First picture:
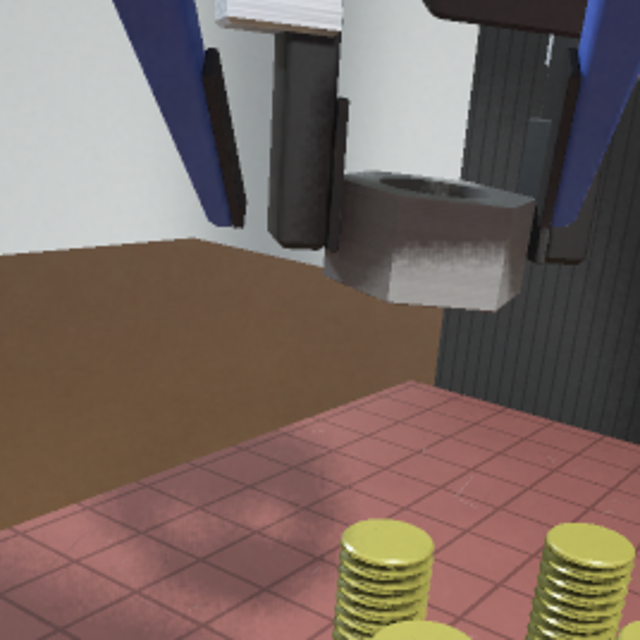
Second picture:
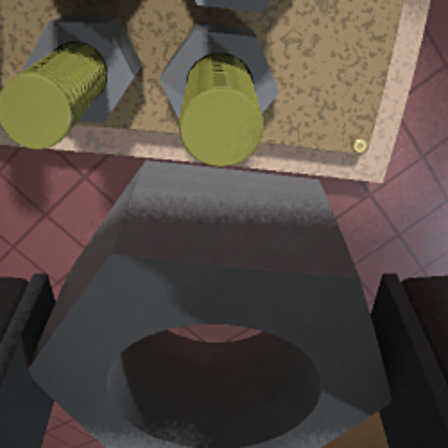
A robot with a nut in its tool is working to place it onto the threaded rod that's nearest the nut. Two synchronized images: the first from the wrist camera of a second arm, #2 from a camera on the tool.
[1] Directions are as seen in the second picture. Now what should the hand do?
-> Move the nut 0.0015 m right. Then slide it straight on.
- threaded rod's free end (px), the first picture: (388, 538)
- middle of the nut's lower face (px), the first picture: (423, 285)
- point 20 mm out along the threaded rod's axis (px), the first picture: (396, 464)
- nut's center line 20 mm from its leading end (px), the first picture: (436, 189)
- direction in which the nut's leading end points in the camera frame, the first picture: [-0.12, 0.89, 0.43]
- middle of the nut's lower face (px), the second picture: (216, 286)
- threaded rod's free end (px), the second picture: (221, 129)
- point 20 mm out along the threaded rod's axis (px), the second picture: (222, 161)
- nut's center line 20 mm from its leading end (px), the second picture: (214, 395)
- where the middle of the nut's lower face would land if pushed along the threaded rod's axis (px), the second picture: (215, 129)
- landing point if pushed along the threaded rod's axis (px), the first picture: (394, 538)

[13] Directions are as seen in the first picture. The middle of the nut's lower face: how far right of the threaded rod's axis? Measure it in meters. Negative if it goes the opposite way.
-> 0.0014
